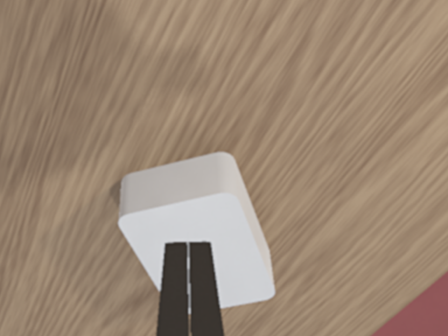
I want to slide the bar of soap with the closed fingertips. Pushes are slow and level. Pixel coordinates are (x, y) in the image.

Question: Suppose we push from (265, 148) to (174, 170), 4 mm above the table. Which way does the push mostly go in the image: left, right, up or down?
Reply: left

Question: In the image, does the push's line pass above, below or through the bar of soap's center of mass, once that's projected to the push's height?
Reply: Above it

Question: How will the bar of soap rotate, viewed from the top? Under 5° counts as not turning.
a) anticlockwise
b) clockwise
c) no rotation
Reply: a
